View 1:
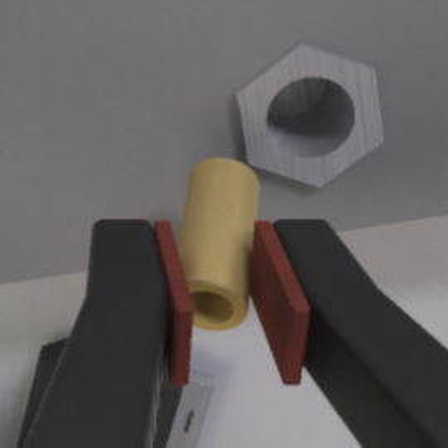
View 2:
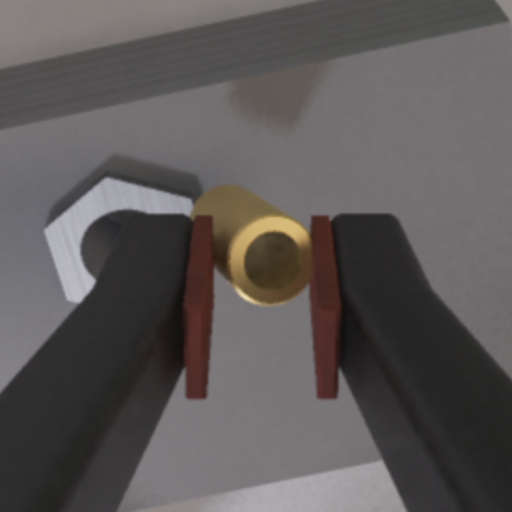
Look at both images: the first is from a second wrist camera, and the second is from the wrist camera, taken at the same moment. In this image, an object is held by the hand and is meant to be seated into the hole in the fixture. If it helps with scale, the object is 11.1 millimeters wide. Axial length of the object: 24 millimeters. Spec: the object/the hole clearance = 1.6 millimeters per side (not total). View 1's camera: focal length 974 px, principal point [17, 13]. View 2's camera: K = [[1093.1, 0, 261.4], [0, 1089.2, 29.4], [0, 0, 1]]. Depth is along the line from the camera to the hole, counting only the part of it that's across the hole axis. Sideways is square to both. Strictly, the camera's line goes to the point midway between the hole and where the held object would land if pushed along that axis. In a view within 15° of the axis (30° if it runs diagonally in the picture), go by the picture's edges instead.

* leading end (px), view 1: [223, 183]
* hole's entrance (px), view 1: [310, 117]
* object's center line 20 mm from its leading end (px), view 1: [211, 282]
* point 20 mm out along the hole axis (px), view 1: [343, 170]
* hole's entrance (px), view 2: [128, 250]
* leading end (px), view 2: [227, 223]
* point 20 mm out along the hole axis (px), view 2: [119, 334]
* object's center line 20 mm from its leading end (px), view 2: [263, 252]
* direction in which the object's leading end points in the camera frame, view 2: [-0.25, -0.01, 0.97]
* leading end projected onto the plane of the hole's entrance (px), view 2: [226, 197]
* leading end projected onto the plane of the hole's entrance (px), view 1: [217, 164]
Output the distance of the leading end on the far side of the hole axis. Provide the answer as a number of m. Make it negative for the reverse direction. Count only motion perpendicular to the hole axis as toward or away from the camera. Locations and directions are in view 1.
0.001
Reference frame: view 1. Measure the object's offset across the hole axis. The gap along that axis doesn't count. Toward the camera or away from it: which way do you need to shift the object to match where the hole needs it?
Toward
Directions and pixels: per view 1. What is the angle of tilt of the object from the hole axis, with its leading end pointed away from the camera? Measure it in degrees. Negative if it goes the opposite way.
-14
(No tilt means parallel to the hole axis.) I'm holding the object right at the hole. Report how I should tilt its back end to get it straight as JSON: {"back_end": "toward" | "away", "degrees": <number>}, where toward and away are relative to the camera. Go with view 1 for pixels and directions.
{"back_end": "toward", "degrees": 14}
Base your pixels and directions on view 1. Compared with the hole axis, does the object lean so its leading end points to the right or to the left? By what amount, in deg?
right, 20 degrees
